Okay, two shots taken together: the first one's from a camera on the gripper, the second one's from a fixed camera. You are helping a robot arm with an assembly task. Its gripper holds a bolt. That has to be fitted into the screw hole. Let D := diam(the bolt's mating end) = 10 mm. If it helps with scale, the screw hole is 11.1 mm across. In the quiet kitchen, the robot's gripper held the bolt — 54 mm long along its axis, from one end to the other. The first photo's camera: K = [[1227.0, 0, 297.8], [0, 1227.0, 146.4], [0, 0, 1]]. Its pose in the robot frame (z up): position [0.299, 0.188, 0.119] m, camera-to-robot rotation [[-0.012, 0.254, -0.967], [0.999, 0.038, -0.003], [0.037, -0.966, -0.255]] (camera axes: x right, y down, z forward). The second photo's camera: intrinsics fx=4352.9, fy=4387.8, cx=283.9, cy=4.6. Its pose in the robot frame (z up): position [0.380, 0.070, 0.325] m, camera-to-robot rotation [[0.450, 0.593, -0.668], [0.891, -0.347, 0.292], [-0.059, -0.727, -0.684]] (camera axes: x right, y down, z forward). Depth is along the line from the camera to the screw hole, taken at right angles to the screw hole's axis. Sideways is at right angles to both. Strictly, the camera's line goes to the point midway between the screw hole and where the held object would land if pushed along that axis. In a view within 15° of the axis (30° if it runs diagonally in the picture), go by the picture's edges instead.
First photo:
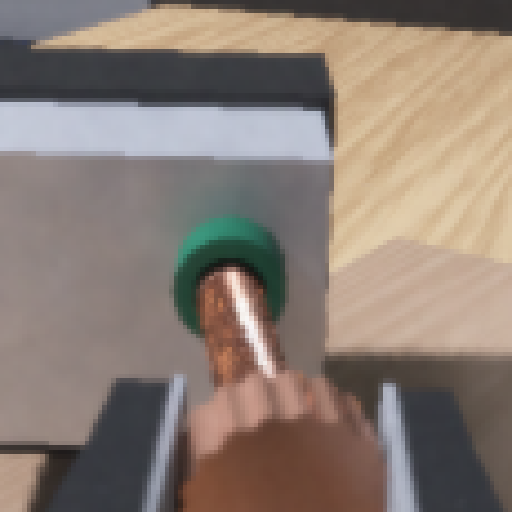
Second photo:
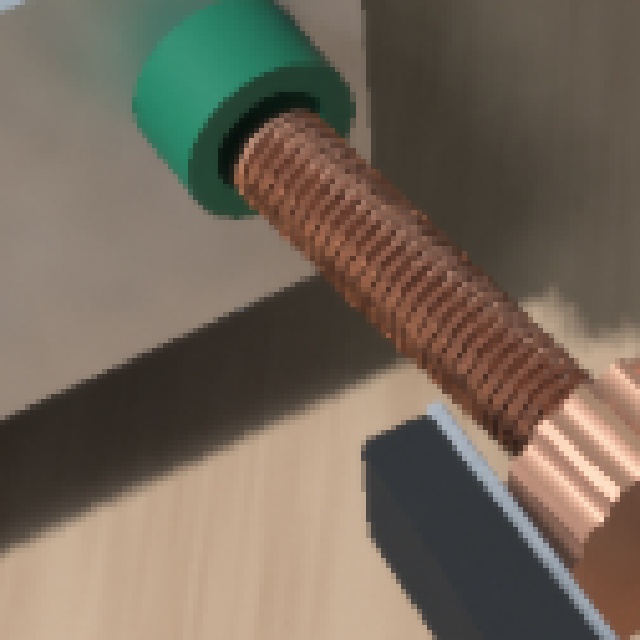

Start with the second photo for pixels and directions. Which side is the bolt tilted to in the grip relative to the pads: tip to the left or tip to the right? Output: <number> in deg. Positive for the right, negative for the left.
-10

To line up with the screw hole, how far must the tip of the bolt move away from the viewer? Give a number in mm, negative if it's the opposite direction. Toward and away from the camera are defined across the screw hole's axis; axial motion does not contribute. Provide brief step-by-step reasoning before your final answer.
The second photo: tip at (276, 152), screw hole at (271, 141)
The first photo: tip at (229, 298), screw hole at (229, 292)
Let g be the gap along the axis, d the offset away from the second photo's camera, and s the offset to the right in the second photo
s ≈ -0.3 mm
In the second photo it looks 1.0 mm out along the axis: 0.77 g + 0.64 d = 1.0
In the first photo it looks 0.9 mm out along the axis: 0.37 g + 0.84 d - 0.39 s = 0.9
Solving: g = 0.8 mm, d = 0.6 mm
Final answer: -0.6

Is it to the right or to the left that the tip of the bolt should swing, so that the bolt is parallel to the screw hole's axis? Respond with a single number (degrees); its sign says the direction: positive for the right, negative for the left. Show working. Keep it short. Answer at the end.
Tip at (276, 152)
30 mm back along its center line: (490, 358)
If it were straight, that would be at (451, 366)
The difference has a component of 35.3 px to the right
At about 11.85 px/mm, that's 35.3 / 11.85 = 3.0 mm
Its rear end leans asin(3.0 / 30) = 6° that way, so its tip points to the left
Final answer: 6
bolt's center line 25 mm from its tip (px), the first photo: (252, 381)
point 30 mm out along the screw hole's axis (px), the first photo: (226, 381)
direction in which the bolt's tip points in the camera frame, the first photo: [-0.17, -0.31, 0.94]
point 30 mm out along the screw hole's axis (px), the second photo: (446, 355)
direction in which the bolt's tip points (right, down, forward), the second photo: [-0.61, -0.56, 0.56]
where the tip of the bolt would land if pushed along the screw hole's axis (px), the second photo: (272, 147)
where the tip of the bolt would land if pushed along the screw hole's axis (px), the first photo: (229, 296)
